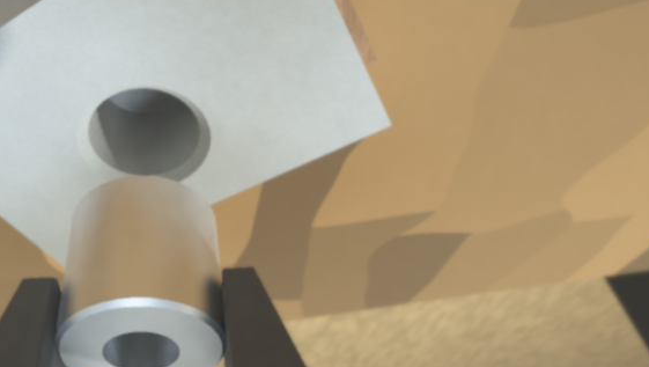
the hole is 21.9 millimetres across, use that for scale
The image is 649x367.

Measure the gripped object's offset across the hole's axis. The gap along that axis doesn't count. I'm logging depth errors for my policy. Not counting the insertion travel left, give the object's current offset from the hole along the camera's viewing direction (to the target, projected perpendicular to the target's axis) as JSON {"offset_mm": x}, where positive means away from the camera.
{"offset_mm": -7}
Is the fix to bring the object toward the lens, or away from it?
Away from the lens, 7 mm.
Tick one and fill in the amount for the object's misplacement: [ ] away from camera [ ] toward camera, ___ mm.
Toward camera, 7 mm
